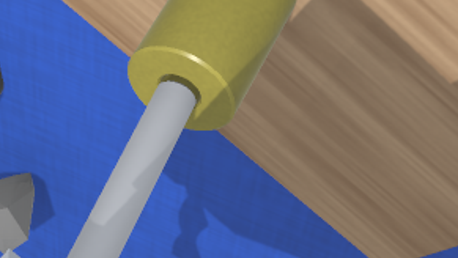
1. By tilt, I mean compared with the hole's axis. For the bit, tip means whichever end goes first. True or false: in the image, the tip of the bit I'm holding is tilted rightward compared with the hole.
False
